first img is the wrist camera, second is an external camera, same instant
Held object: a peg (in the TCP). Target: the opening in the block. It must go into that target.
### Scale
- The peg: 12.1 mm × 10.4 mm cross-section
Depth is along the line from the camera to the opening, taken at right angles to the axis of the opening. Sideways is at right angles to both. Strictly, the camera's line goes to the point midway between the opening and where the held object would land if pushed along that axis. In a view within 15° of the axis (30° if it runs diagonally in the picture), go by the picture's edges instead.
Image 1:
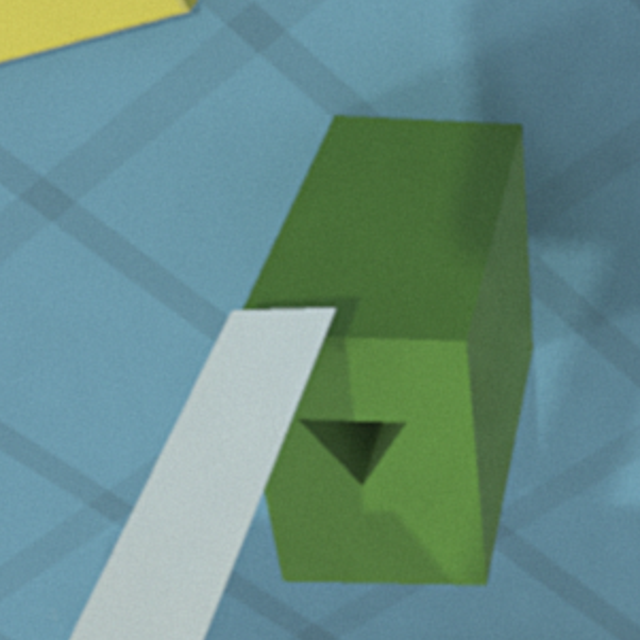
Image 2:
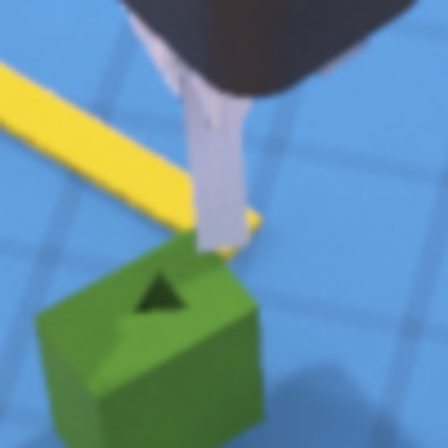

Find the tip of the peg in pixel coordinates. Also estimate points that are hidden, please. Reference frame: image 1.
(290, 332)
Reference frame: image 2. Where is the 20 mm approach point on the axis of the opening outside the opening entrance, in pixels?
(155, 248)
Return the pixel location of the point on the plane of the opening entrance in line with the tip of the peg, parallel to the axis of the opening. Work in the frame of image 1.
(296, 318)
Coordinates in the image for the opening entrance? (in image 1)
(355, 443)
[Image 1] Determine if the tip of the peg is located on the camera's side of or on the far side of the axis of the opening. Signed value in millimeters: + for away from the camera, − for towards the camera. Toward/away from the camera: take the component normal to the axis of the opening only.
-17
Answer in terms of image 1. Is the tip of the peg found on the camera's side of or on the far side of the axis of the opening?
Camera's side
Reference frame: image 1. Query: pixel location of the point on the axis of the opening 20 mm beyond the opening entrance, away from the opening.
(316, 563)
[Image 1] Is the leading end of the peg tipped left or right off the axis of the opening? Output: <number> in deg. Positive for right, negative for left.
0
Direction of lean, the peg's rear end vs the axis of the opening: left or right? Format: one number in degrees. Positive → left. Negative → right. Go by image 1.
0
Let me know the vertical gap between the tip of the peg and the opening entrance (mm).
3 mm
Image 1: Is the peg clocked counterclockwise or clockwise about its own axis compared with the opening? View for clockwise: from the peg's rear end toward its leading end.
Counterclockwise
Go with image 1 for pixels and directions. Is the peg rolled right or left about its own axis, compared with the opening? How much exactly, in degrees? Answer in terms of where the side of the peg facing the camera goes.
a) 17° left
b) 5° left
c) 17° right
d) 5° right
b
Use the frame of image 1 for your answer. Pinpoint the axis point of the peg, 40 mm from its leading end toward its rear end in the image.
(174, 602)
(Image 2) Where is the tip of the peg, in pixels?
(221, 236)
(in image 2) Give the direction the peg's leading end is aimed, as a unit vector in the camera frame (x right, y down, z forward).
[-0.01, 0.53, 0.85]
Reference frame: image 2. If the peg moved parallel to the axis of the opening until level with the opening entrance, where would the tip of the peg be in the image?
(222, 242)
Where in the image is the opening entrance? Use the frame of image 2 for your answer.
(160, 297)
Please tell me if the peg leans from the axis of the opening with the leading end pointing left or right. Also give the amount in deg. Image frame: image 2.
Right, 1°
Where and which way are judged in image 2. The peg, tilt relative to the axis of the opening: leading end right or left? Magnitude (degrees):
Right, 1°
